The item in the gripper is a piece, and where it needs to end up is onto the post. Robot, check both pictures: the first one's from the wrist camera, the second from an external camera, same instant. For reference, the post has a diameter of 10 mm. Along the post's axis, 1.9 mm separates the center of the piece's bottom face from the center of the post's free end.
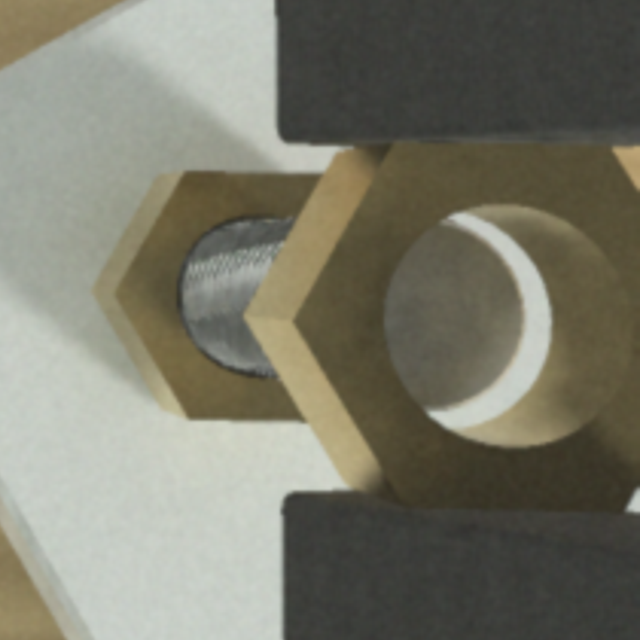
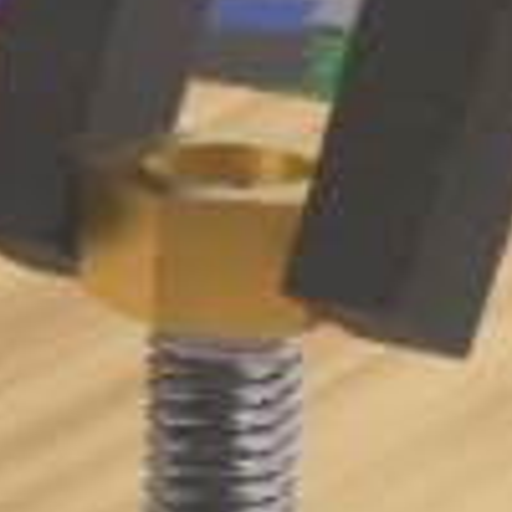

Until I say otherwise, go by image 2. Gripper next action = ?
It's lined up and straight, so guide it straight on.
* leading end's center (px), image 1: (437, 318)
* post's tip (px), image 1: (426, 314)
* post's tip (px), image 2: (225, 326)
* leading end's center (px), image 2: (227, 298)
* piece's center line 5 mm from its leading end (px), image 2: (230, 220)
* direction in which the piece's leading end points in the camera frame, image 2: [-0.04, 0.98, 0.17]
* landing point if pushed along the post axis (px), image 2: (226, 327)
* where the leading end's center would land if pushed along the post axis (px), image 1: (423, 317)

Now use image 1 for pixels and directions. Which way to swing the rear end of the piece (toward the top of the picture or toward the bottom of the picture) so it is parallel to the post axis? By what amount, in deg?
0°
